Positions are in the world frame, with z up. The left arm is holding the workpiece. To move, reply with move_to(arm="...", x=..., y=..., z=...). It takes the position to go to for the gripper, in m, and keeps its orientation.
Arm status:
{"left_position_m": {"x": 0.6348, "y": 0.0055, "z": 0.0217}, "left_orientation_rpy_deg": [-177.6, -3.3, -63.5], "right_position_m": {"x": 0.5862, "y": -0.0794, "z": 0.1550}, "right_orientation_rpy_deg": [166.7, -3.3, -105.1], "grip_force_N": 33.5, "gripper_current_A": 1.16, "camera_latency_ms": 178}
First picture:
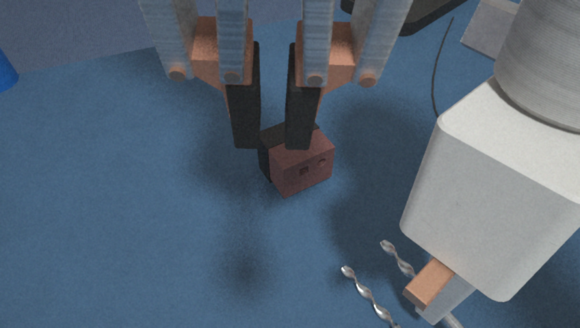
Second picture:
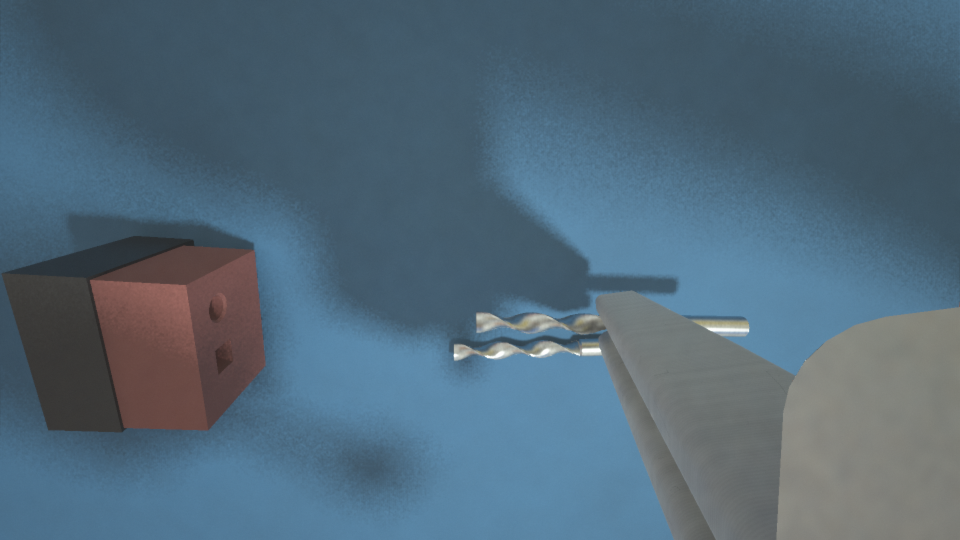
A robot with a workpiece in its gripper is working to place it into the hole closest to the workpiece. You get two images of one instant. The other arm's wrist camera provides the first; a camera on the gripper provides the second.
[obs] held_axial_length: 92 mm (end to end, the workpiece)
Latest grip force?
33.5 N
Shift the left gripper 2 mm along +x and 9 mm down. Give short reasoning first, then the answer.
Now at {"x": 0.6348, "y": 0.0055, "z": 0.0217}
Move by {"x": 0.0020, "y": 0.0000, "z": -0.0090}
x: 0.6348 + 0.0020 = 0.6368
y: 0.0055 + 0.0000 = 0.0055
z: 0.0217 - 0.0090 = 0.0127
Answer: move_to(arm="left", x=0.6368, y=0.0055, z=0.0127)
